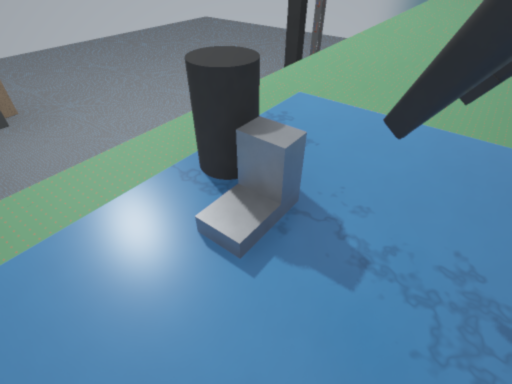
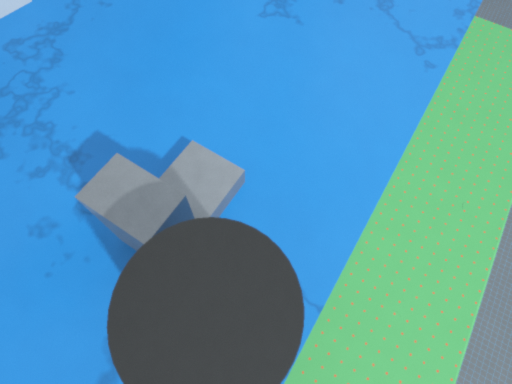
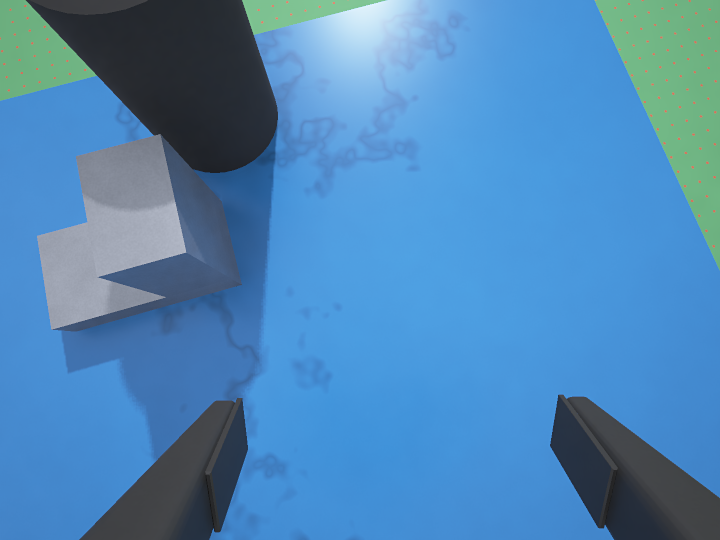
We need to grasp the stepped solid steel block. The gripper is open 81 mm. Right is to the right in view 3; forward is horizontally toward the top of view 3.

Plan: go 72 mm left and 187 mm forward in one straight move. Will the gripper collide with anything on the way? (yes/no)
yes
